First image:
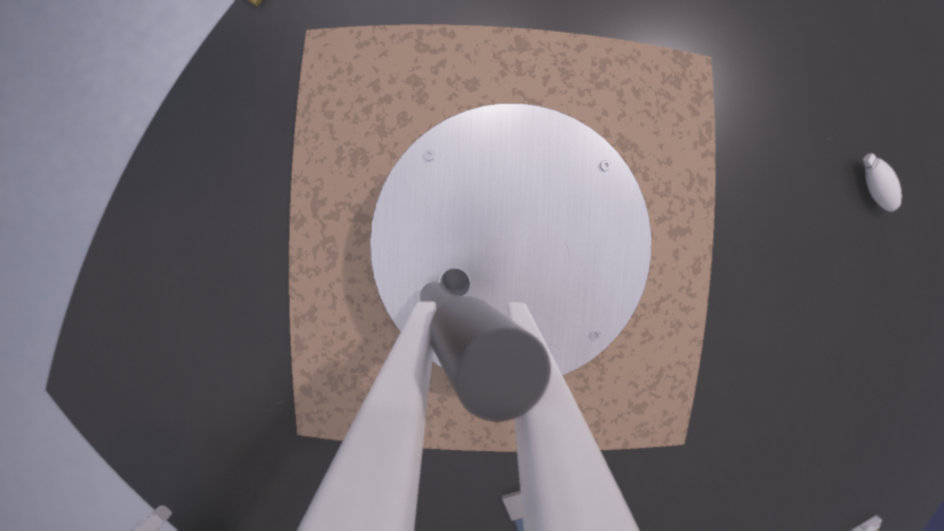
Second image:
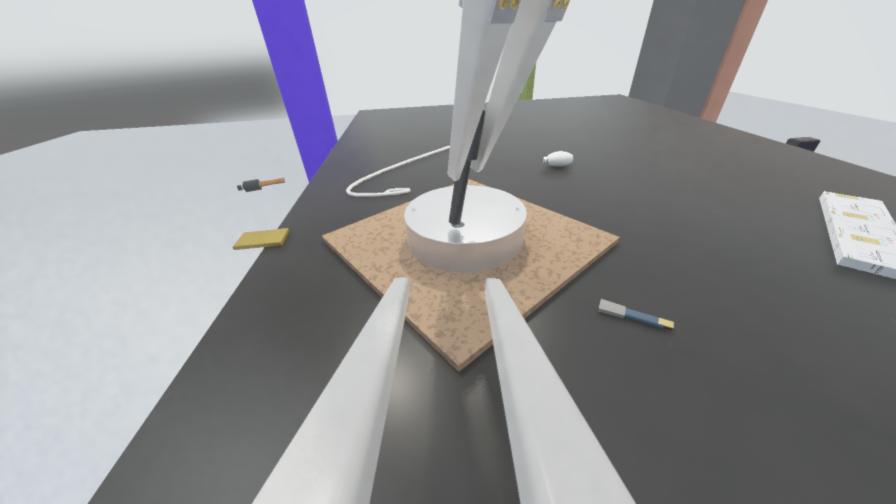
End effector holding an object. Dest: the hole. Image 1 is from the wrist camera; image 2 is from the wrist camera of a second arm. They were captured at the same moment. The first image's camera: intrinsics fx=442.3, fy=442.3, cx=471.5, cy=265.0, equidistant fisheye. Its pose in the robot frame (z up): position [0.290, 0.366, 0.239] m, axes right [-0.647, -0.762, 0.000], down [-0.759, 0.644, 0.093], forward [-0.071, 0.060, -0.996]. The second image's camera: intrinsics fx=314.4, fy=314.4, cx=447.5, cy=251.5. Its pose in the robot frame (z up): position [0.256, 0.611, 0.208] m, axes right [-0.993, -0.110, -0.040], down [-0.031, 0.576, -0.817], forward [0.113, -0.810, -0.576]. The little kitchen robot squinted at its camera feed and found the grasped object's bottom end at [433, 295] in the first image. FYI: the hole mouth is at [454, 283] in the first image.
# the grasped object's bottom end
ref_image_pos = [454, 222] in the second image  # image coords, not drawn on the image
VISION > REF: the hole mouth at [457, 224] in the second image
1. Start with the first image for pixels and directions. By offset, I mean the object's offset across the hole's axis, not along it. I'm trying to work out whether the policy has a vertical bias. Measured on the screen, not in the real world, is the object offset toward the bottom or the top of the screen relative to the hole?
Bottom
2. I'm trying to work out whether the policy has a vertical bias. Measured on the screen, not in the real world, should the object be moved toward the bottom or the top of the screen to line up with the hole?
Top
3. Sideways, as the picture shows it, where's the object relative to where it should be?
Too far left
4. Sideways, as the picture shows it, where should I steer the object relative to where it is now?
Further right
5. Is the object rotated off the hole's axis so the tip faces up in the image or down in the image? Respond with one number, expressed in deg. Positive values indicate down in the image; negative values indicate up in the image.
-1
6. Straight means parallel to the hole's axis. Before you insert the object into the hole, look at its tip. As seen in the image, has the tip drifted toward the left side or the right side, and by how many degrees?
The left side, 13 degrees
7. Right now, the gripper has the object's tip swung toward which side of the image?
Left
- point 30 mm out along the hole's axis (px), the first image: [451, 296]
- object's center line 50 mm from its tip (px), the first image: [463, 330]
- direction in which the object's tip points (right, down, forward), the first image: [-0.23, -0.11, 0.97]
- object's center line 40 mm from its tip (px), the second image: [462, 173]
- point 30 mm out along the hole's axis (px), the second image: [457, 190]
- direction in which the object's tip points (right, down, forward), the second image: [-0.14, 0.89, 0.44]
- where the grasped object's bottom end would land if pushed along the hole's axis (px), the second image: [454, 229]
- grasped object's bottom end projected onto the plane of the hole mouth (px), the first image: [435, 293]
